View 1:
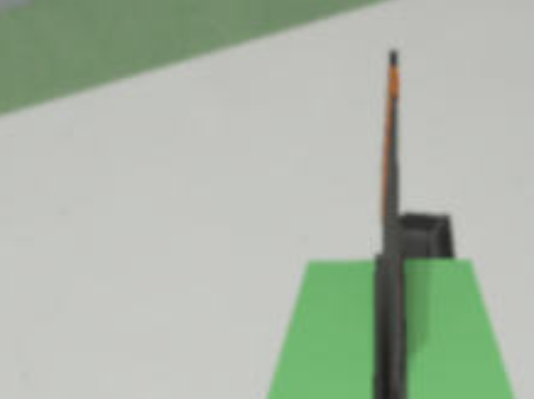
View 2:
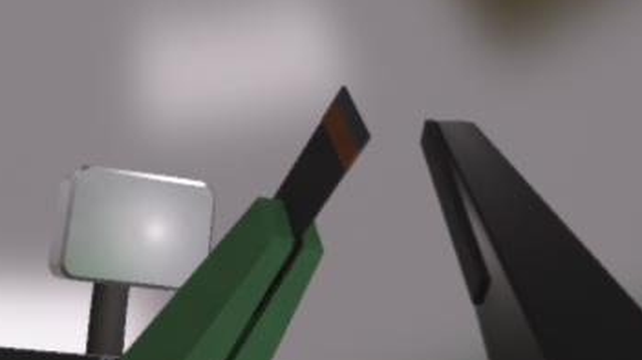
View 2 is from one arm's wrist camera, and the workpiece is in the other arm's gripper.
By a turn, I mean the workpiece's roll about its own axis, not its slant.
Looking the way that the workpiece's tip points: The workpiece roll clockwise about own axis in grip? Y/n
Yes
